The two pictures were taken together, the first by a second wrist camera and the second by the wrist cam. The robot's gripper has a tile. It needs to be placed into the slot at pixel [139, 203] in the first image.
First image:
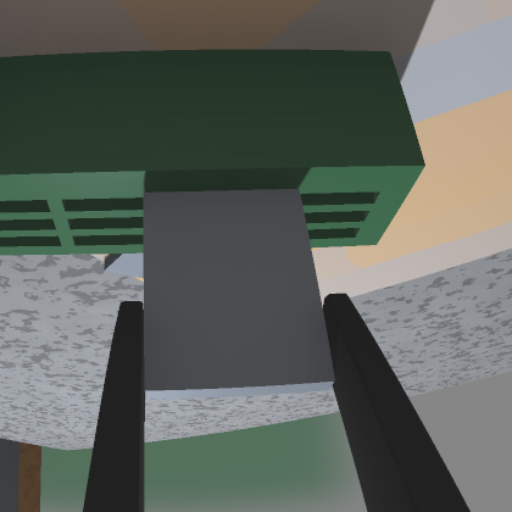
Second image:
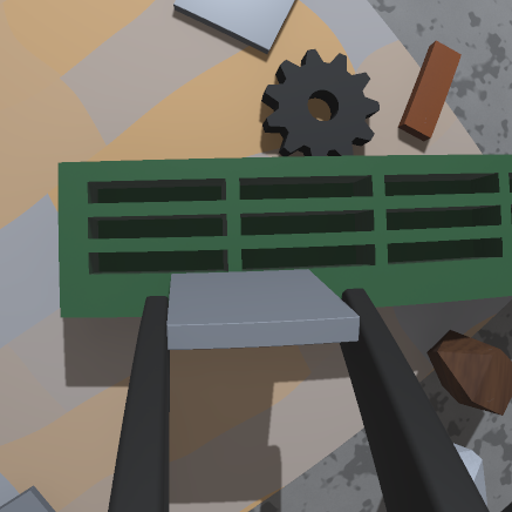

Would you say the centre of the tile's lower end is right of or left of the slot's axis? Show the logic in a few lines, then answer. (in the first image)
Leading end at x=221, y=196, slot at x=139, y=203
Gap along the axis ≈ 2.3 mm
Pushed straight in, it lands at x=220, y=190
Its miss has a component of 81.7 px right
Scale that way ≈ 3.22 px/mm
Offset = 81.7 / 3.22 = 25.4 mm
Final answer: Right
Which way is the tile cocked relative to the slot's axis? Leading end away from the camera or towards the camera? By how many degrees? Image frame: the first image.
Away, 9 degrees
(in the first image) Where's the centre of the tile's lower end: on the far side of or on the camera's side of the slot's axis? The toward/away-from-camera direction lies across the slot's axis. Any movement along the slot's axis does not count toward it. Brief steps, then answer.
The first image: leading end at x=221, y=196, slot at x=139, y=203
The second image: leading end at x=240, y=280, slot at x=310, y=257
Let g be the gap along the axis, d the offset away from the first image's camera, and s the offset to the right in the first image
s ≈ 25.4 mm
In the first image it looks -1.9 mm out along the axis: 0.87 g + 0.5 d - 0.04 s = -1.9
In the second image it looks 9.5 mm across the axis (down is positive): -0.99 d + 0.14 s = 9.5
Solving: g = 2.4 mm, d = -6.0 mm
Final answer: Camera's side
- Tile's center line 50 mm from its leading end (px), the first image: x=236, y=345
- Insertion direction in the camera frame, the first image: [-0.02, -0.86, 0.52]
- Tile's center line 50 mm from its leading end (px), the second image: x=258, y=320
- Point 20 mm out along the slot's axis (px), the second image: x=323, y=258
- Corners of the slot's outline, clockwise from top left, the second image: x=241, y=249, x=375, y=244, x=375, y=265, x=241, y=271
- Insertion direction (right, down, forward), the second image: [0.00, 0.10, 1.00]
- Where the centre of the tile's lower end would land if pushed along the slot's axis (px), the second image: x=240, y=280
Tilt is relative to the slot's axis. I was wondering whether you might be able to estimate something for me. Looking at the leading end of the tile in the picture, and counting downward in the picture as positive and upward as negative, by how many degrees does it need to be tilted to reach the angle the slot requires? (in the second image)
+9°
